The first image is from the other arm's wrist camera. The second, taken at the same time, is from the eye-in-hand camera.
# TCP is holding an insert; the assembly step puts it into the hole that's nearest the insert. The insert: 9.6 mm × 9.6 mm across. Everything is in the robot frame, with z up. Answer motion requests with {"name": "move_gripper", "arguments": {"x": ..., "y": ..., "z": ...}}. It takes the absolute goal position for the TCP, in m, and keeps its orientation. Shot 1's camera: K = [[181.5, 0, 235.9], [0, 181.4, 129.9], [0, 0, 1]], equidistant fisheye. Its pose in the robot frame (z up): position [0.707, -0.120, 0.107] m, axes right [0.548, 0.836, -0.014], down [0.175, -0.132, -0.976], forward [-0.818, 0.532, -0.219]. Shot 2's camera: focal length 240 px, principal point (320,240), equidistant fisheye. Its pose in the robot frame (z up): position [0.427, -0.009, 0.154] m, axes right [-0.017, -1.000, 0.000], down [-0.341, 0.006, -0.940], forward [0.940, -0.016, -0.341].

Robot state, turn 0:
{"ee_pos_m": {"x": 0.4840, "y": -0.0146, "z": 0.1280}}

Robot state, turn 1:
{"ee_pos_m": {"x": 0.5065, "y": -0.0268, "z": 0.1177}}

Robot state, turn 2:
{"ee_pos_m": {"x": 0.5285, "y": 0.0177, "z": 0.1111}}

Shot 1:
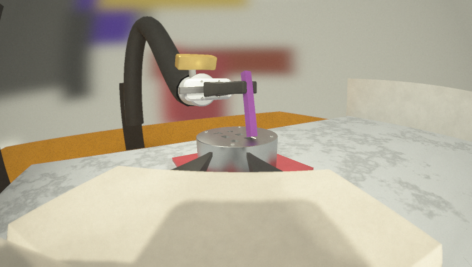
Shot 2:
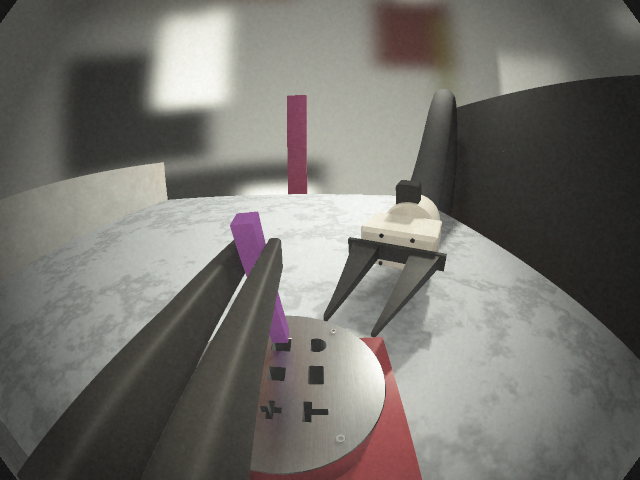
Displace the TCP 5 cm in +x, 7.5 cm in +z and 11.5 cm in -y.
{"name": "move_gripper", "arguments": {"x": 0.5785, "y": -0.0973, "z": 0.1861}}
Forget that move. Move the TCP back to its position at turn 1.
{"name": "move_gripper", "arguments": {"x": 0.5065, "y": -0.0268, "z": 0.1177}}
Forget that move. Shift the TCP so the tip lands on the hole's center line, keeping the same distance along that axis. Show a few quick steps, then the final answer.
Now at {"x": 0.5285, "y": 0.0177, "z": 0.1111}
Move by {"x": -0.0043, "y": -0.0006, "z": 0.0000}
x: 0.5285 - 0.0043 = 0.5242
y: 0.0177 - 0.0006 = 0.0171
z: 0.1111 + 0.0000 = 0.1111
Answer: {"name": "move_gripper", "arguments": {"x": 0.5242, "y": 0.0171, "z": 0.1111}}
